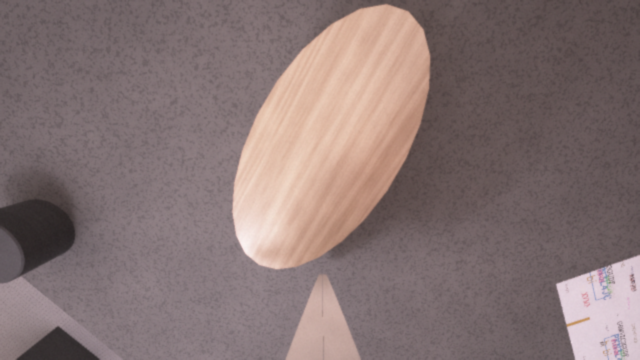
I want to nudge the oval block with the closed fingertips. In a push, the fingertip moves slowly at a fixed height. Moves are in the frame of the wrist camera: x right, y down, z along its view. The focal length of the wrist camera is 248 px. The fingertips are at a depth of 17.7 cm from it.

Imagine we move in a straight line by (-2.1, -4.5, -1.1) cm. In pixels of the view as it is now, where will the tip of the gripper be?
(292, 218)

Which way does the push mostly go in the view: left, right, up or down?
up

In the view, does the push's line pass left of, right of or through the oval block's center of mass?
Left of it

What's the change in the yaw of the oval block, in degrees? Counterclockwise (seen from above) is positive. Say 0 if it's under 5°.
-13
